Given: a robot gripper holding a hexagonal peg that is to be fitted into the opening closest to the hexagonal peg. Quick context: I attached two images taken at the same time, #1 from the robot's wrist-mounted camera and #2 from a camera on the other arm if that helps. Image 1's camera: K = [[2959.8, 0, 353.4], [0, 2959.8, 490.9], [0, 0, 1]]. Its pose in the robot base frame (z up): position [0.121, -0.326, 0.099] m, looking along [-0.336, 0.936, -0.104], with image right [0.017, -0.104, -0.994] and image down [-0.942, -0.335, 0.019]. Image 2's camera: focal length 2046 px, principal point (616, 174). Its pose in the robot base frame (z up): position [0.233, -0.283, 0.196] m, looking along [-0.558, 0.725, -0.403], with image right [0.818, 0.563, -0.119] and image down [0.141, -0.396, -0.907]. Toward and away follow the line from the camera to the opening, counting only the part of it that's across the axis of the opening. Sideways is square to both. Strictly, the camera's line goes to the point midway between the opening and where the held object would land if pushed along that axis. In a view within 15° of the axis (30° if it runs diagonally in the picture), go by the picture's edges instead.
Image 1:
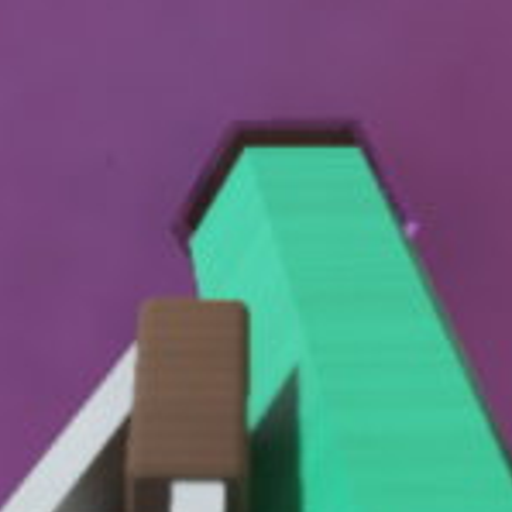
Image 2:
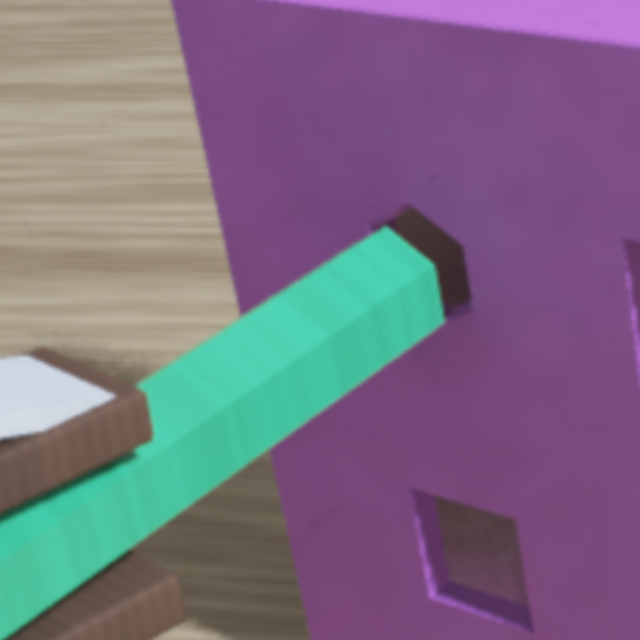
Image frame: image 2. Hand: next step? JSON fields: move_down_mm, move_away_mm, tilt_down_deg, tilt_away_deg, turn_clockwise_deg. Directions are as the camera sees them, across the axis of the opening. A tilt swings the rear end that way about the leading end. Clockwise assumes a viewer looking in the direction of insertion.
{"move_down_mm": -0.1, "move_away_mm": -0.1, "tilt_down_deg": 0, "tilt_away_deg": 0, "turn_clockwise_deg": 0}
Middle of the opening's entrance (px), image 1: (293, 225)
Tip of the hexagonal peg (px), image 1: (301, 241)
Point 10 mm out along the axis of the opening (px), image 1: (305, 260)
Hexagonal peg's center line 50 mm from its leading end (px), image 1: (375, 460)
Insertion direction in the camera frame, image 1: [-0.10, -0.34, 0.94]
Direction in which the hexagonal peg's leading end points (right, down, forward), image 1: [-0.10, -0.34, 0.94]
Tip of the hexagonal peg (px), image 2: (396, 284)
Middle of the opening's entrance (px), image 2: (419, 267)
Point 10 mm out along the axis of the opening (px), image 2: (369, 301)
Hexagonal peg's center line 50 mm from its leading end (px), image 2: (109, 479)
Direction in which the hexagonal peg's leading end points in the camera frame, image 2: [0.56, -0.40, 0.72]
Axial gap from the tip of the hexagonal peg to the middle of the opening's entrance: 4.7 mm
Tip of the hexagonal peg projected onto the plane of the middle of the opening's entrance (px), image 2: (419, 268)
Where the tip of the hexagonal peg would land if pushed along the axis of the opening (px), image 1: (295, 225)
